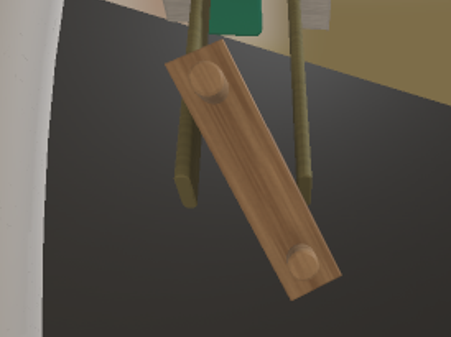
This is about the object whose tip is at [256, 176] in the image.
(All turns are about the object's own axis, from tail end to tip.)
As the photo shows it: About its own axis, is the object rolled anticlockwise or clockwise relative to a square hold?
Anticlockwise
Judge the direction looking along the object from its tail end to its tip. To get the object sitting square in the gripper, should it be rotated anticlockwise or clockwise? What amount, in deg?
25° anticlockwise
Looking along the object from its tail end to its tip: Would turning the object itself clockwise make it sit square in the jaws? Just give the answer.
No
